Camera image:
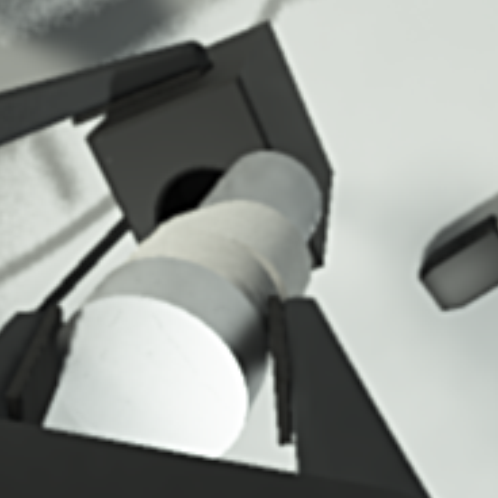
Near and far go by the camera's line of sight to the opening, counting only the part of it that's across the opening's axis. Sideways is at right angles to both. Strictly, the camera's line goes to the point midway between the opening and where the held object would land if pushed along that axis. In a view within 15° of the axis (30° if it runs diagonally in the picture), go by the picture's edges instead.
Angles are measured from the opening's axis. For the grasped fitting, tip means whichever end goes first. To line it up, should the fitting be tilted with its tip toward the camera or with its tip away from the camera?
Tilt it 11.1° with its tip away from the camera.
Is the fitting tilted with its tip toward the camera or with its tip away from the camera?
It's tilted 11.1° with its tip toward the camera.
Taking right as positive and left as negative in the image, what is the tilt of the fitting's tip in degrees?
8.1°
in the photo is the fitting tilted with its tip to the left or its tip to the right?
right
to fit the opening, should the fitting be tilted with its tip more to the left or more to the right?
left
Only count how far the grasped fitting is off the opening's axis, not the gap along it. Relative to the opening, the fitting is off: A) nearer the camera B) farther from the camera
A
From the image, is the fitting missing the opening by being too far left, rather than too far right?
No
